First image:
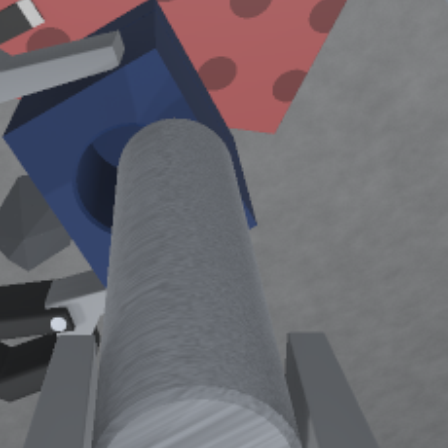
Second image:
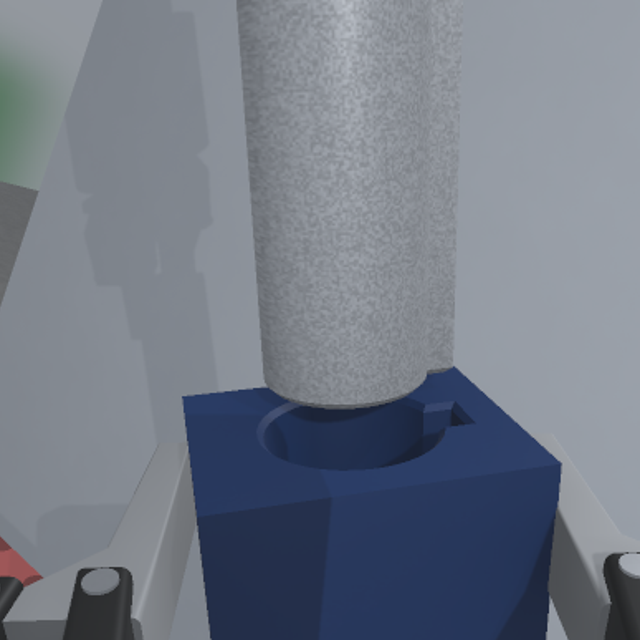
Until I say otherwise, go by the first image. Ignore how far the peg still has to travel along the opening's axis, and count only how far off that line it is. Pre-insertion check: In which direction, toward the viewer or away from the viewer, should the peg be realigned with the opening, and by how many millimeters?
Away from the viewer, 4 mm
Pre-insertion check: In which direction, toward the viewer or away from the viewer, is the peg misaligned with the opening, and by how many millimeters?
Toward the viewer, 4 mm
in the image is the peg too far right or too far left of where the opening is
too far right
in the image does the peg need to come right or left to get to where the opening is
left
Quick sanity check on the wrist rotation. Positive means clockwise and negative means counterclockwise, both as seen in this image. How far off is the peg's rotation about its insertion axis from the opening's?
-2°
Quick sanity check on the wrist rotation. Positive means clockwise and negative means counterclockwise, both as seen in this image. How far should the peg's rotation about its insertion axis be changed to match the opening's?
2°
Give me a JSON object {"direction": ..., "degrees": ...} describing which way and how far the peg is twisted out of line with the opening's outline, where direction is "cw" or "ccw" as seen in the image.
{"direction": "ccw", "degrees": 2}
